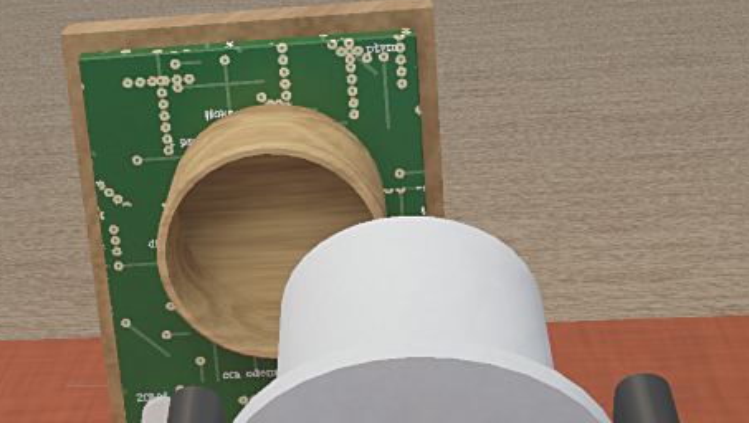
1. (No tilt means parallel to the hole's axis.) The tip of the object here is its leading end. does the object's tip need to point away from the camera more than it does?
yes
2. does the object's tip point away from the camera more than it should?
no
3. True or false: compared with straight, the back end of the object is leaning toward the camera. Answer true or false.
false
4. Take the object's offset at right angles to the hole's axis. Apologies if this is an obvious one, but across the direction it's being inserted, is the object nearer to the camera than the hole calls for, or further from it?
nearer
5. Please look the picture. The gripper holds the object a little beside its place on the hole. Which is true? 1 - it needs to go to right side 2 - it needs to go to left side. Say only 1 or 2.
2
